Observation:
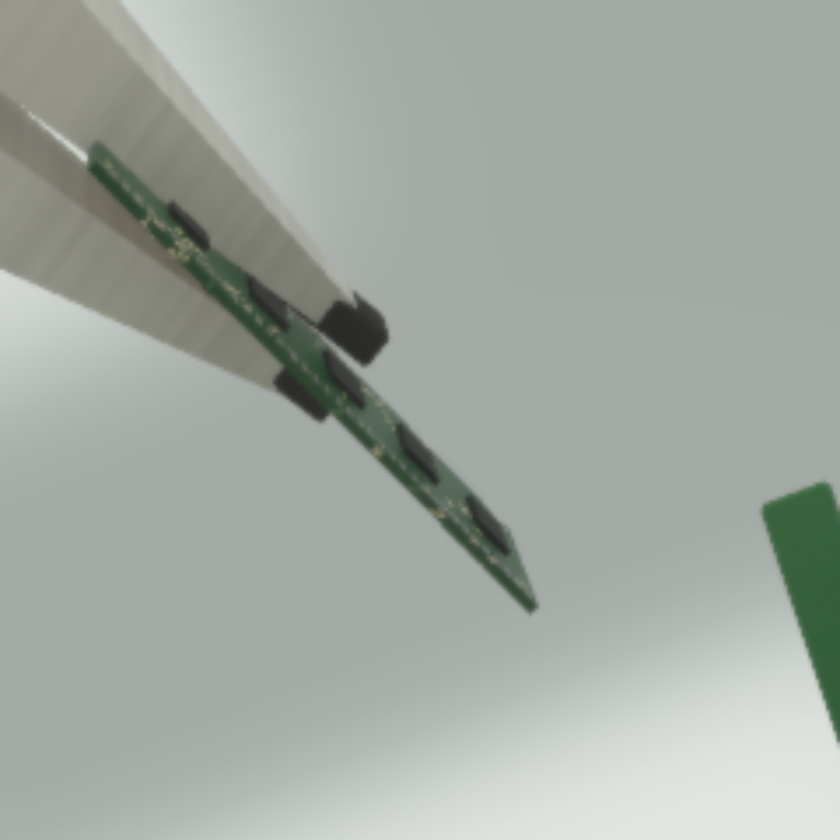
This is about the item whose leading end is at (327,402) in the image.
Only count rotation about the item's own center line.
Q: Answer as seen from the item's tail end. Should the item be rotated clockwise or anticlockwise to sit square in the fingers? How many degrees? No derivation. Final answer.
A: clockwise, 6°
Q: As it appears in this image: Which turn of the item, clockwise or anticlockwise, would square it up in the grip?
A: anticlockwise
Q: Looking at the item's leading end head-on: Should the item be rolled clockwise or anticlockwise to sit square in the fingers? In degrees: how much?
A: anticlockwise, 6°
